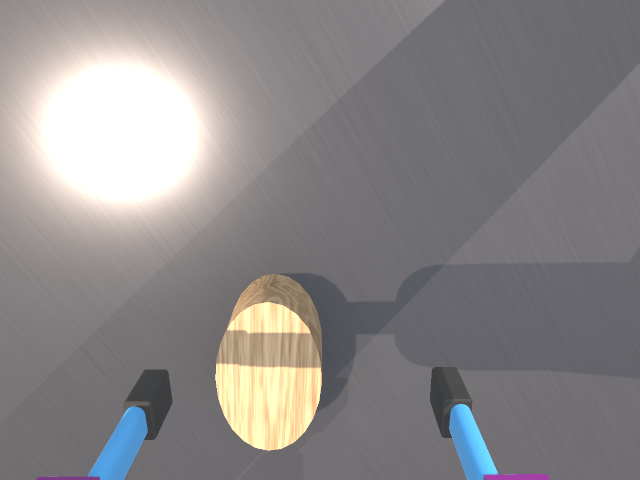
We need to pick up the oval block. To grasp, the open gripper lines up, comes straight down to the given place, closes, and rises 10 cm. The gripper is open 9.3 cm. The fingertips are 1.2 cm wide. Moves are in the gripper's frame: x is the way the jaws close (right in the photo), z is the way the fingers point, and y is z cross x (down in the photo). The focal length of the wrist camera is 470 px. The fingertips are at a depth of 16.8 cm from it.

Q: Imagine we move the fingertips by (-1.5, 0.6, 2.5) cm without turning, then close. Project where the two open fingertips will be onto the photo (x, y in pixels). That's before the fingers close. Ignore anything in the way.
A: (155, 361) and (380, 359)

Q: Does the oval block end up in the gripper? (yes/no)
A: no
